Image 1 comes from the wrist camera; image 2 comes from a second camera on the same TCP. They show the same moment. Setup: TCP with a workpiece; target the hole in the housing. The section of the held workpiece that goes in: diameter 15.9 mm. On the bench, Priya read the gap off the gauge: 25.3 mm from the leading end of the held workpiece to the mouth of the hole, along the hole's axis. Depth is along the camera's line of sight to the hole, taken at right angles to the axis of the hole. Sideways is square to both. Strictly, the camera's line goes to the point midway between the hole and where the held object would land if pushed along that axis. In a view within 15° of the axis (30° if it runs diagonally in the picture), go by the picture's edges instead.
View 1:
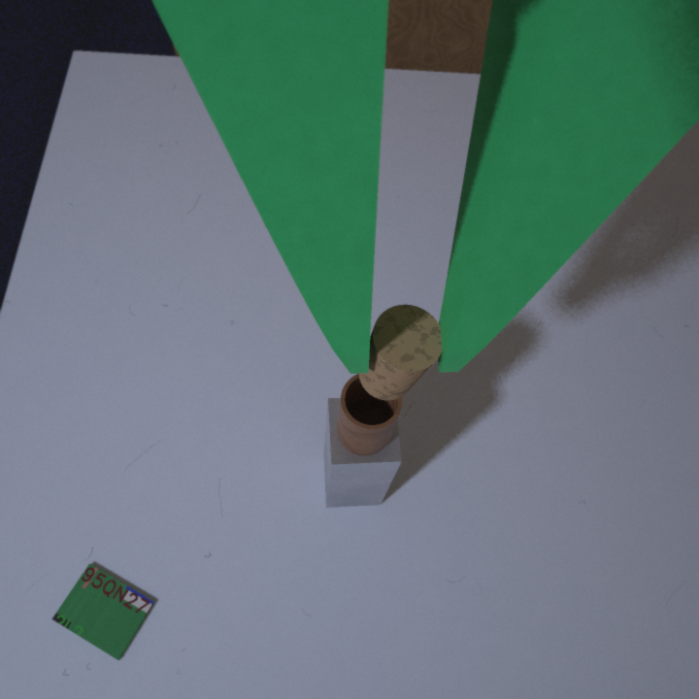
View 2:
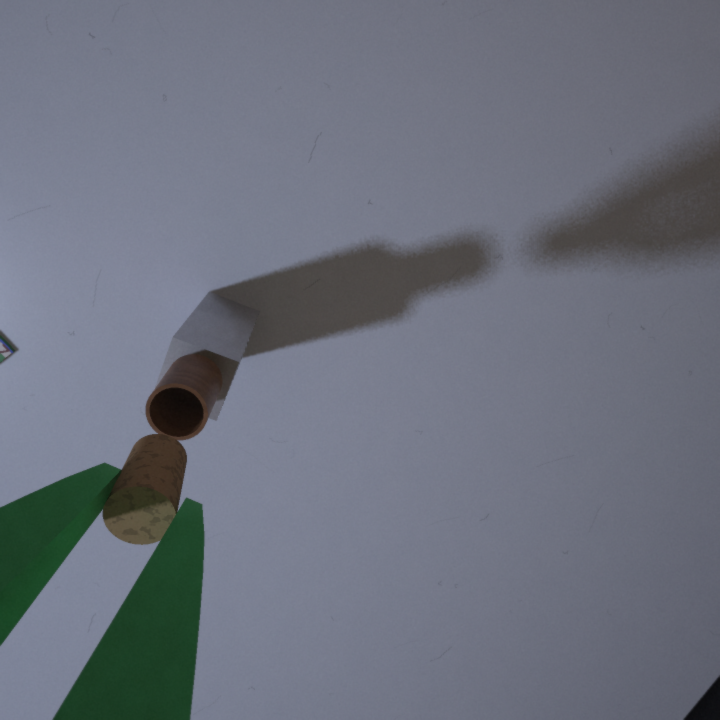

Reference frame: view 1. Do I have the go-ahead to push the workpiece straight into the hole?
No. Tilt the workpiece's rear end 6° to the left and 2° away from the viewer, pivoting on its tip. Shift the workpiece 2.2 mm to the left and 1.6 mm away from the viewer. Then slide it straight in.
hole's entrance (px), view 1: (371, 399)
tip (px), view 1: (386, 373)
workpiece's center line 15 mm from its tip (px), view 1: (398, 354)
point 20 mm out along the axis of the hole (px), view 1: (377, 374)
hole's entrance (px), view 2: (176, 412)
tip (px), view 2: (159, 457)
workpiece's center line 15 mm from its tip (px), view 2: (148, 489)
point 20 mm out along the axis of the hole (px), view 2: (160, 440)
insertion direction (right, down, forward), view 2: [-0.04, -0.32, 0.95]
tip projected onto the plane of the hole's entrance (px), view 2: (179, 420)
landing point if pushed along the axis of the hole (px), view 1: (377, 406)

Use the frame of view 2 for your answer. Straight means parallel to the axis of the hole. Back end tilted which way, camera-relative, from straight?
Away from the camera.

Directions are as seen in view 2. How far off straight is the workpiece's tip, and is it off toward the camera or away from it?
3°, toward the camera

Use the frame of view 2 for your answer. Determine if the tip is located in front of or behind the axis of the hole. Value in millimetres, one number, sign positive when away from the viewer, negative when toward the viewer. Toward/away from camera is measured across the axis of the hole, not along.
2.0

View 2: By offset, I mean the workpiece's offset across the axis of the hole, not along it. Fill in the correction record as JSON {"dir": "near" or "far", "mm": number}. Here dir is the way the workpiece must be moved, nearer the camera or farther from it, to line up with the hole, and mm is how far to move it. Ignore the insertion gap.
{"dir": "near", "mm": 2.0}
